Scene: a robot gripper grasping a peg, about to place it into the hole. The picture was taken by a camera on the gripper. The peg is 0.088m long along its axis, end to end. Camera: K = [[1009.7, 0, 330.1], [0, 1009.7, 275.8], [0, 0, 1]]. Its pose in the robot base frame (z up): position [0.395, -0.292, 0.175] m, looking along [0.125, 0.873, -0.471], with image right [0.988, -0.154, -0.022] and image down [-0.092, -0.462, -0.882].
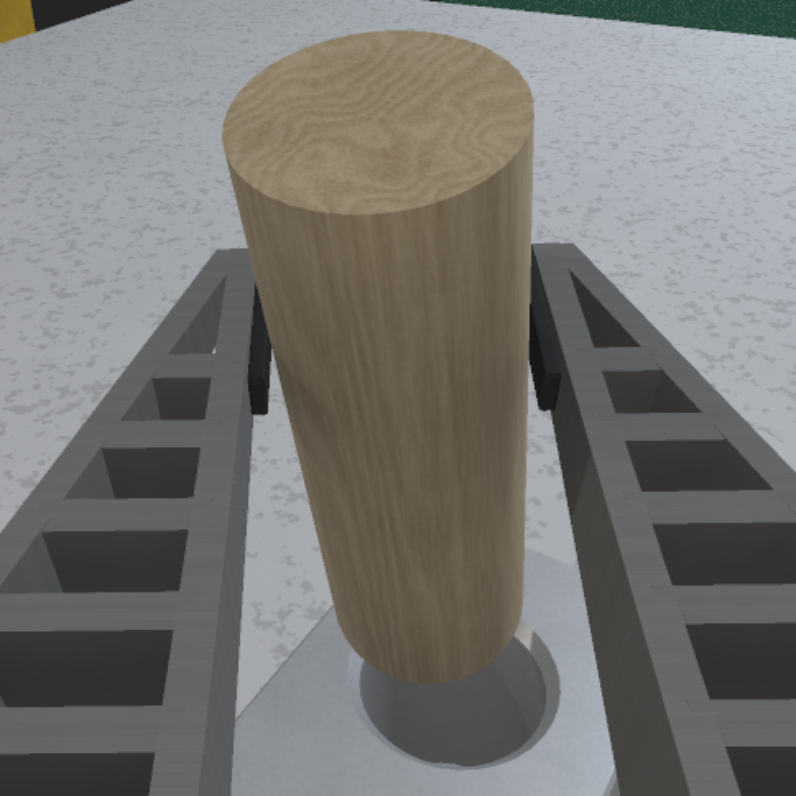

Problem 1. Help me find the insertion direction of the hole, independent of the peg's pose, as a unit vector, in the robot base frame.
[0.00, 0.00, -1.00]
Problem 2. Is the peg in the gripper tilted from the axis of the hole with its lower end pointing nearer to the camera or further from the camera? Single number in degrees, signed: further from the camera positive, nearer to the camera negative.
16
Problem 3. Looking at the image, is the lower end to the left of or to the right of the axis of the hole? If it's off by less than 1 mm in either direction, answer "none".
left
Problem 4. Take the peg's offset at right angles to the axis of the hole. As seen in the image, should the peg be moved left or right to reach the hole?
Right
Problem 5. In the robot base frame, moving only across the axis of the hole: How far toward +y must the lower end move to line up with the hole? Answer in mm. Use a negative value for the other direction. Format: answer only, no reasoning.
-3.1
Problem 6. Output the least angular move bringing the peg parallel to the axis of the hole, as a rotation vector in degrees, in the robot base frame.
[-15, 8, 0]
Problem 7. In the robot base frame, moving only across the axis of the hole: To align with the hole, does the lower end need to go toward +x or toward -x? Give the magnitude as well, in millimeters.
+x, 3.6 mm
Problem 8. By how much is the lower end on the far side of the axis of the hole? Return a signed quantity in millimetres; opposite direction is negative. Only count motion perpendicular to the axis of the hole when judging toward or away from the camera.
2.0
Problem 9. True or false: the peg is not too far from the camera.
False
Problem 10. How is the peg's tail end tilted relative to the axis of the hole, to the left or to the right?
left
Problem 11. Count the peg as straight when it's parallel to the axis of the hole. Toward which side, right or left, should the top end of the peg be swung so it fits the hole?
right
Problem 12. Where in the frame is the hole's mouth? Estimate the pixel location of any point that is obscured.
(452, 674)
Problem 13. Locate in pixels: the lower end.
(427, 590)
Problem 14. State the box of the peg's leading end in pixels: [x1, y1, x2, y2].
[334, 509, 523, 682]
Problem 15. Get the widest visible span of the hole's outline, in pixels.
189 px
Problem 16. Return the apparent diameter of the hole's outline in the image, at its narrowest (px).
151 px
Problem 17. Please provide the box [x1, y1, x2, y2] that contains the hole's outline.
[359, 604, 547, 757]
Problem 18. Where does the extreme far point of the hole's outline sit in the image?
(454, 604)
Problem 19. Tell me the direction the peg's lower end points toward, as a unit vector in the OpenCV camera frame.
[0.12, 0.72, 0.69]
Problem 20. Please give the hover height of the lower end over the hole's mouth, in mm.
15.6 mm
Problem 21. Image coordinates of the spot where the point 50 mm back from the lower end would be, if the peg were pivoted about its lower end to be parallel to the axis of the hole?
(436, 306)
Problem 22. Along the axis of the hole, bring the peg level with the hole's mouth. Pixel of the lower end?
(425, 662)
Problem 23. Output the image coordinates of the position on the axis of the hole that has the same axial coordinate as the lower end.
(455, 602)
